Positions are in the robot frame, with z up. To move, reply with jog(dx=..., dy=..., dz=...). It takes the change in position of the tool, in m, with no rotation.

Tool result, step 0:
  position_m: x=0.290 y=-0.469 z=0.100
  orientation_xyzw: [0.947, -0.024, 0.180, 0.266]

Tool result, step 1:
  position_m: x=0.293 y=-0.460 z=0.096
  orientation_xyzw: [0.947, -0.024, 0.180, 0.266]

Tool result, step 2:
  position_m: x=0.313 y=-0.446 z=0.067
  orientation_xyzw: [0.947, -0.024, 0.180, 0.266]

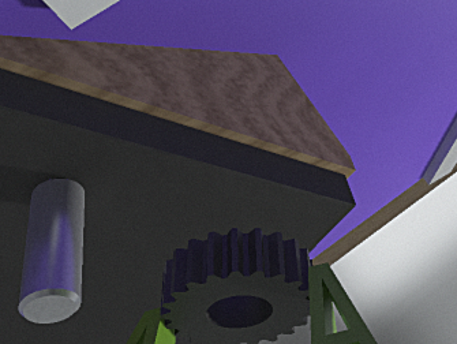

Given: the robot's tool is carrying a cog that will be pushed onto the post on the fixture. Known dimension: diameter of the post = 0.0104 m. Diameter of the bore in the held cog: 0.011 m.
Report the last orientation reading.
[0.947, -0.024, 0.180, 0.266]

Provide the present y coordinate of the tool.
-0.446 m

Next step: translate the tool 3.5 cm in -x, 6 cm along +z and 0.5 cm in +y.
jog(dx=-0.035, dy=0.005, dz=0.060)
